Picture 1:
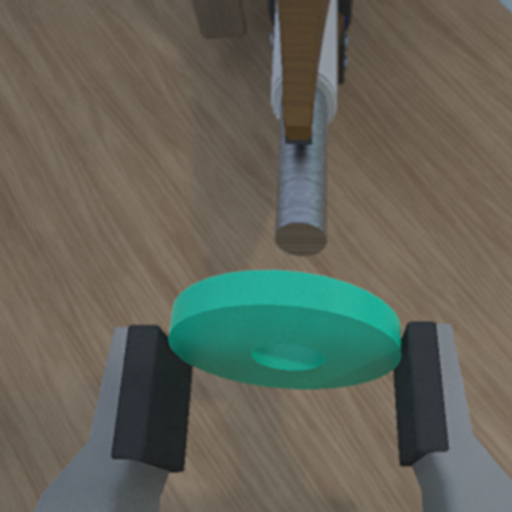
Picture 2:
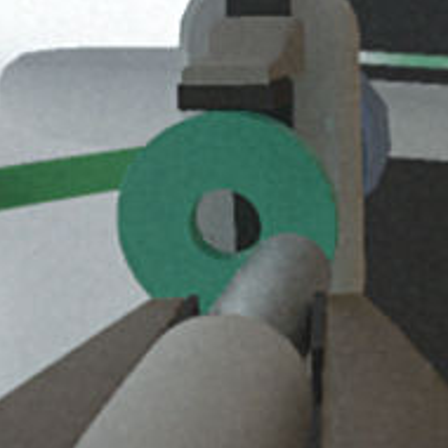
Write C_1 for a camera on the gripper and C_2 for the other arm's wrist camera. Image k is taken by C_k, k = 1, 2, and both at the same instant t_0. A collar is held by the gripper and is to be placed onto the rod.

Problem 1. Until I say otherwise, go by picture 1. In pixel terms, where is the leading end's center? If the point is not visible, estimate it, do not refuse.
(290, 330)
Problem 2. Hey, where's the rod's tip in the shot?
(301, 240)
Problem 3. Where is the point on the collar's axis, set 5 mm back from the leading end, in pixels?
(289, 351)
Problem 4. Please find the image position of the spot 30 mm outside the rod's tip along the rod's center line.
(298, 329)
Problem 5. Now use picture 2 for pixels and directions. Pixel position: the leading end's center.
(225, 225)
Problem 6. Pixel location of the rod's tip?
(288, 276)
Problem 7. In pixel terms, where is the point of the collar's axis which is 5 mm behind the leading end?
(230, 220)
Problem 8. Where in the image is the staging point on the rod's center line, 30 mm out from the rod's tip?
(308, 236)
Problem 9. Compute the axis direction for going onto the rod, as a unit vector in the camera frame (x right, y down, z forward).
[-0.09, 0.17, -0.98]
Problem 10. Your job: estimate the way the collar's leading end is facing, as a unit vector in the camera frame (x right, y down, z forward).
[-0.11, 0.19, -0.98]
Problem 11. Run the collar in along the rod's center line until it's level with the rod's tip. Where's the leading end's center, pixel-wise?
(179, 275)
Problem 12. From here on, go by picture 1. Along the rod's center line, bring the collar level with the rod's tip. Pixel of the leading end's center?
(294, 189)
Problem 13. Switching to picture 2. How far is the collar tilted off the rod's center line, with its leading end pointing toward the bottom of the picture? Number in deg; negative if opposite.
1.7
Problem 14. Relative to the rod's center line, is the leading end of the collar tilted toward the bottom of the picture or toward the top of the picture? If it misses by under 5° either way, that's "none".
none
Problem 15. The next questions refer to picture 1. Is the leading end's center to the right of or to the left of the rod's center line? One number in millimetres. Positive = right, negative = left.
-2.1
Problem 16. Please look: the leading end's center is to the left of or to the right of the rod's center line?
Left
